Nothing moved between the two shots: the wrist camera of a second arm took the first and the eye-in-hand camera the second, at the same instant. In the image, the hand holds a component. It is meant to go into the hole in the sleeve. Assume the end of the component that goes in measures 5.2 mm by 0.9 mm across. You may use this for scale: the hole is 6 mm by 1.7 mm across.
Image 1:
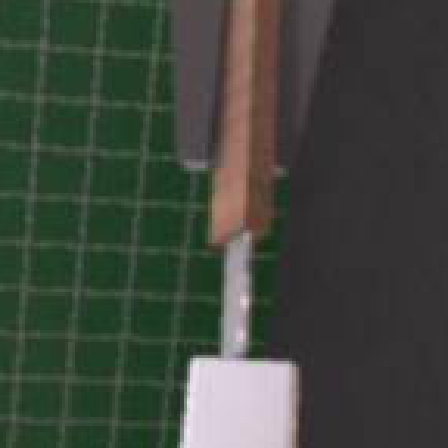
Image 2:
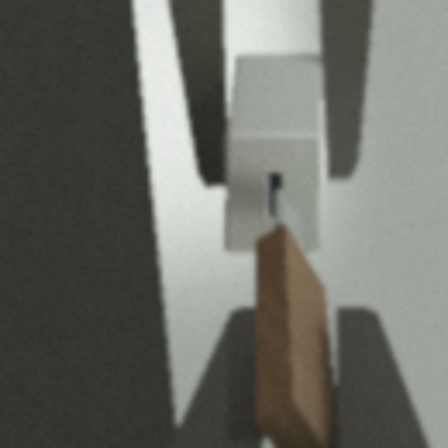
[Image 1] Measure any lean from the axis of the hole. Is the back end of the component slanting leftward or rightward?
It slants leftward.
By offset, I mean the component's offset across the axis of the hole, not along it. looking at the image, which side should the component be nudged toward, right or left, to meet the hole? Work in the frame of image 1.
right
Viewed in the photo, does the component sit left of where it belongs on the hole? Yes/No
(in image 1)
Yes
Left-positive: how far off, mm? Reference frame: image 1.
1.7 mm
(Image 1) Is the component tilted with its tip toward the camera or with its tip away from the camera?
It's tilted 4° with its tip away from the camera.
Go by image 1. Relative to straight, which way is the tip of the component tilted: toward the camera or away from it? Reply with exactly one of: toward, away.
away
